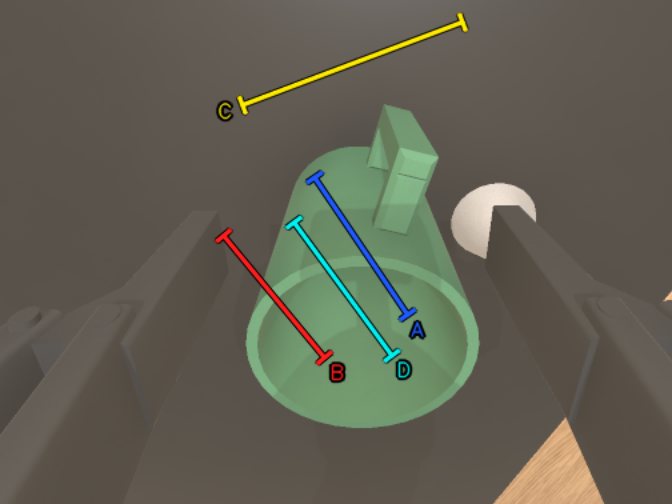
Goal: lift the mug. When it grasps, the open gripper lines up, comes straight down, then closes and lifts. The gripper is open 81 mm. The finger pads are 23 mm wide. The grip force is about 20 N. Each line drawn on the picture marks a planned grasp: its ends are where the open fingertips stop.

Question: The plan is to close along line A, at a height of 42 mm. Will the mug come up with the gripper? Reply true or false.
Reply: true
